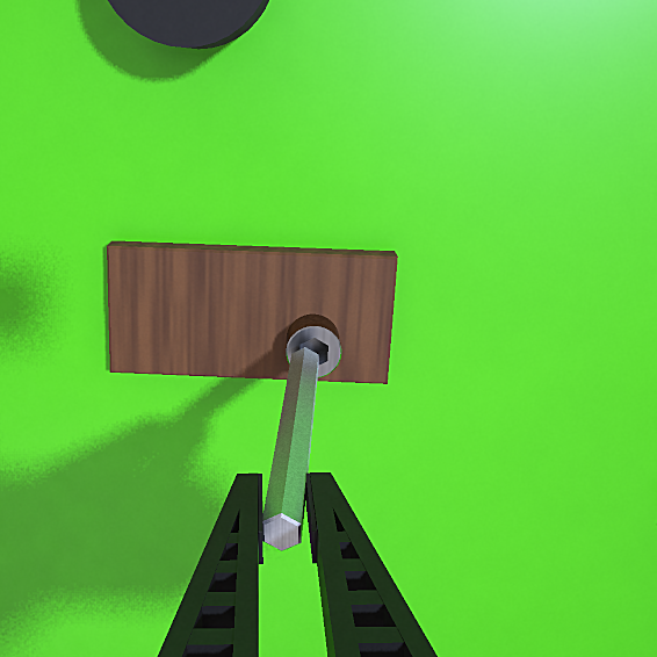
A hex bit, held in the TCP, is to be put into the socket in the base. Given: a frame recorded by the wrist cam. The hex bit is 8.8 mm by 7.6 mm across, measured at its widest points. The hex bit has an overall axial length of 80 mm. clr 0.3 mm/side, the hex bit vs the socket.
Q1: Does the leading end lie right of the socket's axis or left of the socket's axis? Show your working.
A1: Leading end at (305, 360), socket at (313, 352)
Gap along the axis ≈ 4.8 mm
Pushed straight in, it lands at (304, 354)
Its miss has a component of 9.1 px left
Scale that way ≈ 3.44 px/mm
Offset = 9.1 / 3.44 = 2.6 mm
Answer: left
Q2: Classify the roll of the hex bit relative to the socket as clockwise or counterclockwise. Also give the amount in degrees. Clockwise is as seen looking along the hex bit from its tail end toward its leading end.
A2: counterclockwise, 3°
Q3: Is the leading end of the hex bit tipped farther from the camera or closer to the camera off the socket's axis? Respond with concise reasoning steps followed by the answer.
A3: If it were straight, the hex bit would be seen about 21° from end-on
It's seen about 25° from end-on
Its tail end leans 25 - 21 = 4° farther from the camera, so its leading end points closer to the camera
Answer: closer
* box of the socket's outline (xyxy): [299, 338, 328, 367]
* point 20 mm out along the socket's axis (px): (316, 379)
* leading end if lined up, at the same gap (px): (314, 358)
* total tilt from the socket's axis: 6°
